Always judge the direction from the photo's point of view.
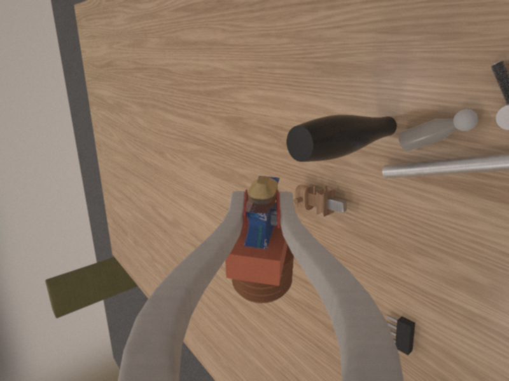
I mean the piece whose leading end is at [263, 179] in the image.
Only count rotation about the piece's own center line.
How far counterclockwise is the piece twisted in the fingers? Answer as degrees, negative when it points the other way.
-10.7

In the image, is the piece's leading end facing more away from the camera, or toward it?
toward

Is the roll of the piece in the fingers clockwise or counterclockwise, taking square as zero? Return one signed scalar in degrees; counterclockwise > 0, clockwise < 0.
-10.7
